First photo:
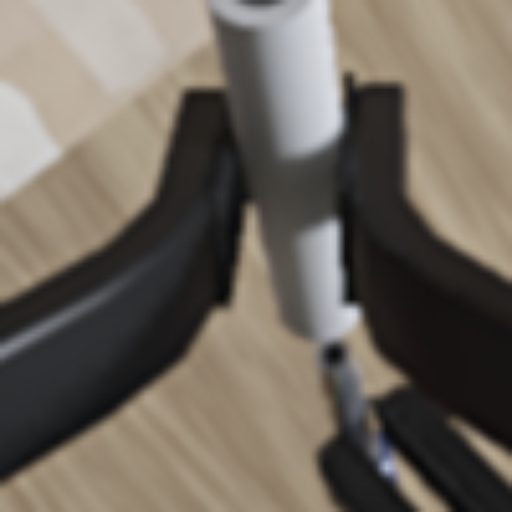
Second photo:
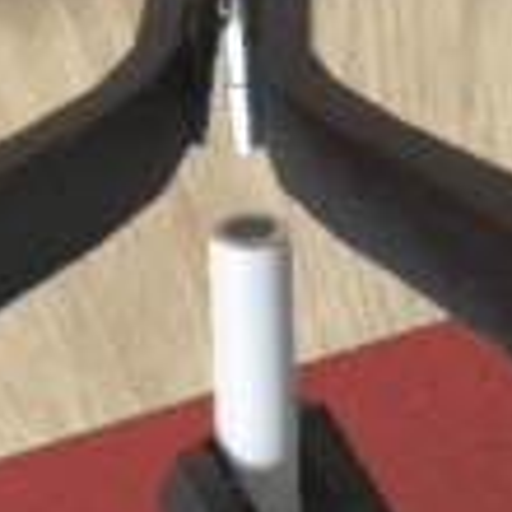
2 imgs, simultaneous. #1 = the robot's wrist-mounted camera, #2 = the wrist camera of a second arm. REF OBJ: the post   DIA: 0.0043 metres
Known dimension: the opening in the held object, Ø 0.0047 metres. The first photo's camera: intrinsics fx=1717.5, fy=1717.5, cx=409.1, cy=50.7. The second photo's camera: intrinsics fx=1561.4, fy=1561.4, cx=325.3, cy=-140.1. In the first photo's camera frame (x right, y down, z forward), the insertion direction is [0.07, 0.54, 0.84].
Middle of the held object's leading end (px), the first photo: [318, 303]
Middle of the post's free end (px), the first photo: [333, 354]
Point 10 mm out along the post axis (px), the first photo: [320, 308]
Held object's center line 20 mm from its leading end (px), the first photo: [300, 198]
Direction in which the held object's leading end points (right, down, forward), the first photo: [0.02, 0.52, 0.85]
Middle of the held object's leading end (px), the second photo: [250, 228]
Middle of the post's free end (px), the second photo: [248, 143]
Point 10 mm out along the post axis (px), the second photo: [255, 246]
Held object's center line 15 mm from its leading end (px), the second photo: [255, 378]
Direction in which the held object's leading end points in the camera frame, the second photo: [-0.02, -0.97, -0.24]
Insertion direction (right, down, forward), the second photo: [-0.04, -0.96, -0.29]
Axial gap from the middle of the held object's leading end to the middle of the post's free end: 8.8 mm
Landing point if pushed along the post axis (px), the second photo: [244, 138]
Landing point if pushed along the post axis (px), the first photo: [330, 343]
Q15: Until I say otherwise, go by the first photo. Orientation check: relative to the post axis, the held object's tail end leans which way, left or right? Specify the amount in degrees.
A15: 2° right
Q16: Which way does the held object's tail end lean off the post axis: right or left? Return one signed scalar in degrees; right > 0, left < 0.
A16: 2
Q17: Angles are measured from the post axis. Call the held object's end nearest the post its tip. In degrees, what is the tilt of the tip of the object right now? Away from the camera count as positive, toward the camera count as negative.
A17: +2°
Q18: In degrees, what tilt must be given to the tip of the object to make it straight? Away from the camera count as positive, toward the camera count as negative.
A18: -2°
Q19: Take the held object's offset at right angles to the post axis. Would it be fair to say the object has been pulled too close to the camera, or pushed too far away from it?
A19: pushed
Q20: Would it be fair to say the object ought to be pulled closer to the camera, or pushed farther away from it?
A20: pulled
